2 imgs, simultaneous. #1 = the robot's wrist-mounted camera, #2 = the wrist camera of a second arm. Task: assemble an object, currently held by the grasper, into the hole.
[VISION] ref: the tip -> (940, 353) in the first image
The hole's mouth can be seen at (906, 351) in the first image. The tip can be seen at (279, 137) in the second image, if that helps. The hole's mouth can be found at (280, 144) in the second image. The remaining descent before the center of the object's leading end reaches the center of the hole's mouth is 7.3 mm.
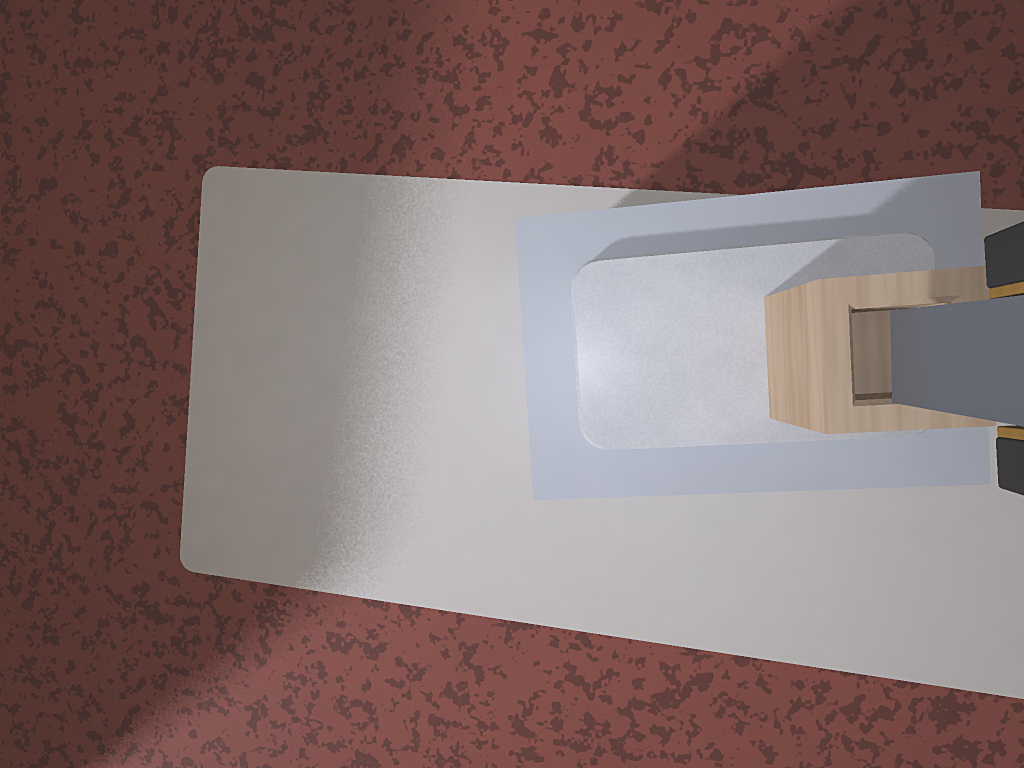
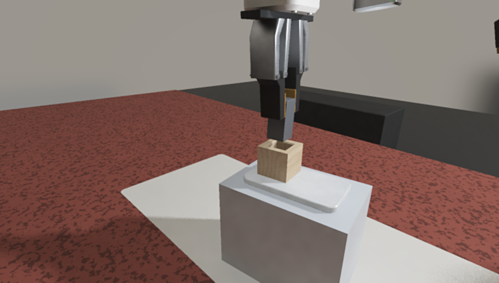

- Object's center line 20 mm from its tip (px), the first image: (1017, 355)
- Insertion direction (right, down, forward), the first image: [0.12, -0.04, 0.99]
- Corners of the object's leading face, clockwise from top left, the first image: (891, 312), (990, 305), (990, 395), (893, 400)
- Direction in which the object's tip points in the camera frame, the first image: [0.13, -0.07, 0.99]
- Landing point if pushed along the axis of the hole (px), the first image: (918, 354)

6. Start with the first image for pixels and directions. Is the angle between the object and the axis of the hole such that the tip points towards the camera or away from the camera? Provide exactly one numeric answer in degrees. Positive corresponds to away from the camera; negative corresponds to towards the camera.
1
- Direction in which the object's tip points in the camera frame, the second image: [-0.04, 0.94, 0.34]

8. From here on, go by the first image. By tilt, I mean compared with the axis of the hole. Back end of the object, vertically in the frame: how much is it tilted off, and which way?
2°, down

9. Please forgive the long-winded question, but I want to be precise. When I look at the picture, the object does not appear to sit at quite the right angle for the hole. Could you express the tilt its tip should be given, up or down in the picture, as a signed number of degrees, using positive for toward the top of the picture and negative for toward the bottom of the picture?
-2°

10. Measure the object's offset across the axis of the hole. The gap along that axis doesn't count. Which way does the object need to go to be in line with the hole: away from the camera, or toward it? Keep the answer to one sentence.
It needs to go toward the camera.

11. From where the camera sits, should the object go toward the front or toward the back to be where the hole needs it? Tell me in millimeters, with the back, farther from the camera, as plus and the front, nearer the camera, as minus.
-2.6 mm
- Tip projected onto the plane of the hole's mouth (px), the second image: (278, 144)
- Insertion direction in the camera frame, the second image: [-0.01, 0.94, 0.35]
